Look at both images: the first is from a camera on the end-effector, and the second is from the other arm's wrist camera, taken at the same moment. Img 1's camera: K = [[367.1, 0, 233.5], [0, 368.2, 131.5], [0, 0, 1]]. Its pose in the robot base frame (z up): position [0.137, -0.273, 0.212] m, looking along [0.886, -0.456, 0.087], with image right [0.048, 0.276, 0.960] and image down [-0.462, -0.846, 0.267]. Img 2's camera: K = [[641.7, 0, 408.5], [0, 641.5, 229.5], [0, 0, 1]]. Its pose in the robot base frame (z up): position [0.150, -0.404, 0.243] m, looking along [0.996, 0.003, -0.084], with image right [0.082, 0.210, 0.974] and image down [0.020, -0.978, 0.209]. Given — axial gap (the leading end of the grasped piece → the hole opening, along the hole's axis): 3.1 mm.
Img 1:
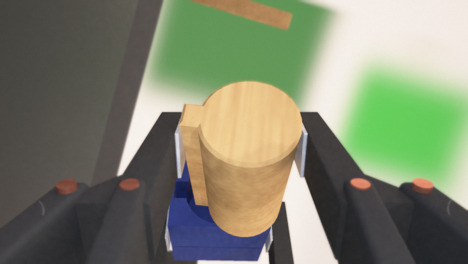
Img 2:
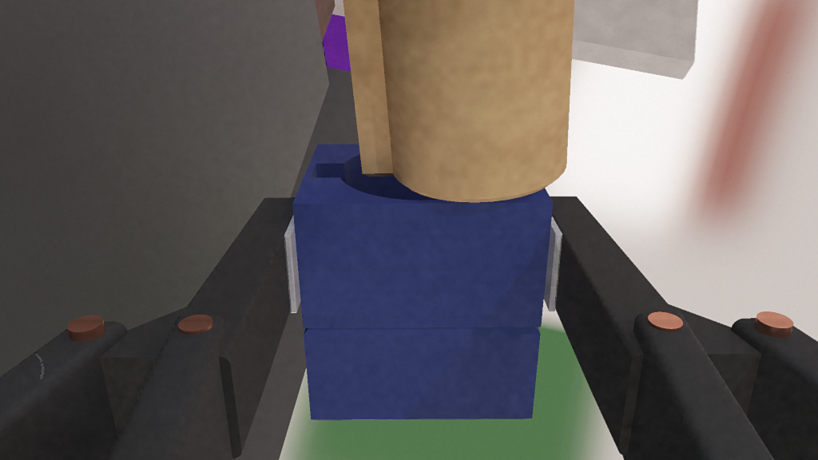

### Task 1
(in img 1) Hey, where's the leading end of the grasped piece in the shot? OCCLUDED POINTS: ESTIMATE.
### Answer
(244, 202)
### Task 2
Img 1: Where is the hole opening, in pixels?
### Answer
(220, 190)
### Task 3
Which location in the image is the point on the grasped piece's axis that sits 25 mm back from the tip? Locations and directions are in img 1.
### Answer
(245, 180)
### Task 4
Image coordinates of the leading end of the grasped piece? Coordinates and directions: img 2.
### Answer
(478, 167)
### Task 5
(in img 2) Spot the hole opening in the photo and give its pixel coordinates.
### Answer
(420, 169)
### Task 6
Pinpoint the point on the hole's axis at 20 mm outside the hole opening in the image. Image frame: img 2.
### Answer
(421, 80)
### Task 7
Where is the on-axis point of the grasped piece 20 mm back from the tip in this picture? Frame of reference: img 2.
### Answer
(476, 74)
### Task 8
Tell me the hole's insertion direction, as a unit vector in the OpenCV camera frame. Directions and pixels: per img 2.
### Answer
[0.00, 0.91, 0.42]
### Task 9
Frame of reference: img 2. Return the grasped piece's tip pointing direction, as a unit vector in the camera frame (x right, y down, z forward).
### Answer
[0.07, 0.88, 0.46]
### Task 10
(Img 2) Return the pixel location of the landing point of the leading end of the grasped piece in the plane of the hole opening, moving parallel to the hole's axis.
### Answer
(477, 181)
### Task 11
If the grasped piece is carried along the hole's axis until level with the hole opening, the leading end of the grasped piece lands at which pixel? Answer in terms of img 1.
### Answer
(243, 204)
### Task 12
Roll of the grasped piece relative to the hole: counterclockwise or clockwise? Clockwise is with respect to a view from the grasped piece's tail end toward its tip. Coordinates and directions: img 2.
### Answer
Clockwise
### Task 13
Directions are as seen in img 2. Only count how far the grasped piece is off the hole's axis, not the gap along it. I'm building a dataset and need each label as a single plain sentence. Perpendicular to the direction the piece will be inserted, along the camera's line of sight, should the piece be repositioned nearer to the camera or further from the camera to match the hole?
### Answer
It should be repositioned further from the camera.
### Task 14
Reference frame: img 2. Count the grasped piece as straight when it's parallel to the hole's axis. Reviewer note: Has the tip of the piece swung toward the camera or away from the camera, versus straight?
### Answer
The tip has swung 3° away from the camera.
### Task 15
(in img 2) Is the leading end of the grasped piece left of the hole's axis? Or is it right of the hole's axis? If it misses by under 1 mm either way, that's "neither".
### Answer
Right
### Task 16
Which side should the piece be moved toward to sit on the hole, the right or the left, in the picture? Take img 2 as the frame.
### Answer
left
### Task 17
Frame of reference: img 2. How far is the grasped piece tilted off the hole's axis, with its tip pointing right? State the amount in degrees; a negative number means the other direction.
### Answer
+4
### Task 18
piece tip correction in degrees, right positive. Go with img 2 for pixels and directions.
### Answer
-4
